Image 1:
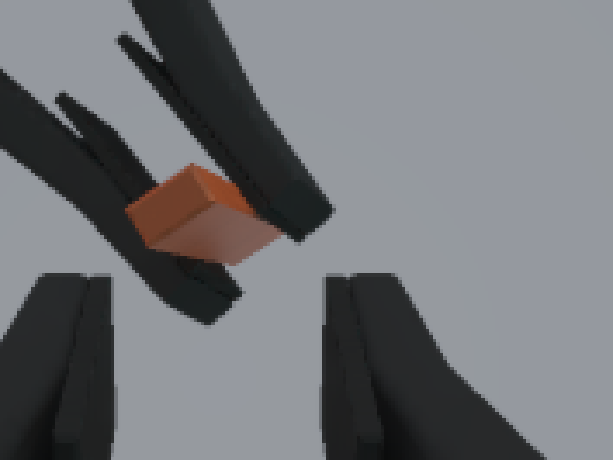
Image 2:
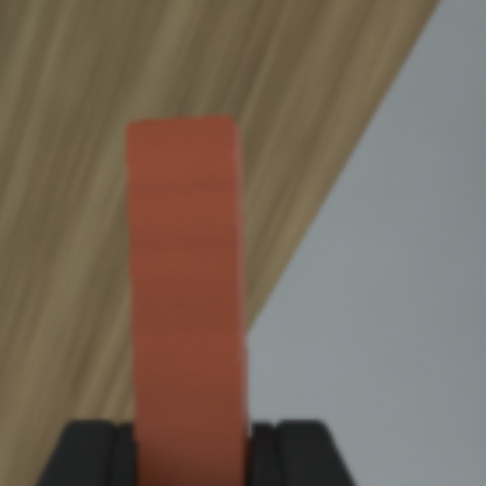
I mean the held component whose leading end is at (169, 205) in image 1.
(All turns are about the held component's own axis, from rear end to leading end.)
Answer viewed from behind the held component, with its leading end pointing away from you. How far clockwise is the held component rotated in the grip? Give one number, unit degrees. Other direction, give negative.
-9
